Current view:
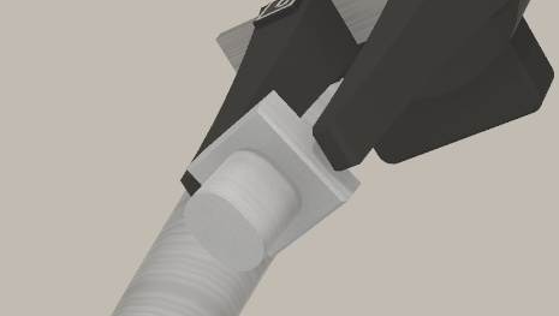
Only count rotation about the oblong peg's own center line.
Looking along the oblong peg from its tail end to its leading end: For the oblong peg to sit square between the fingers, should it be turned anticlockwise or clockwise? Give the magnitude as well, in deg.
anticlockwise, 16°
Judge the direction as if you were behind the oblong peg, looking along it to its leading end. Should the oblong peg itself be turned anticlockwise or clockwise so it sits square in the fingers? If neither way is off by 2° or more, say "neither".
anticlockwise
